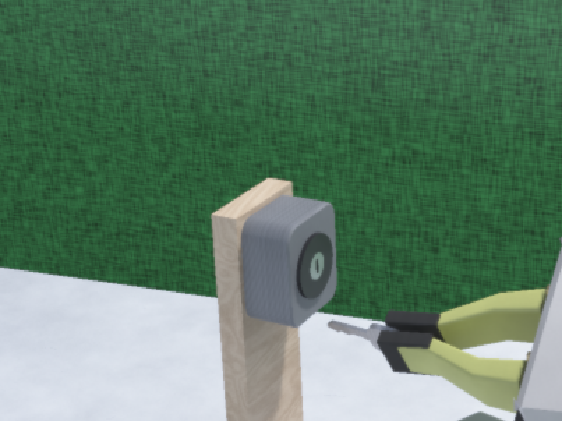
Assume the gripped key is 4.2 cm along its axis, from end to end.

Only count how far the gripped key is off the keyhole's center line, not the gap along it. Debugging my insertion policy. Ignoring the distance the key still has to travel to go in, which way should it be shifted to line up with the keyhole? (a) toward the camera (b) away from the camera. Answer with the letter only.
a
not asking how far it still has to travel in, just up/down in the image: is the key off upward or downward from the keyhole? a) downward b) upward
a
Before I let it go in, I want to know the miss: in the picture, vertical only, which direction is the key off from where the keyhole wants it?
Down
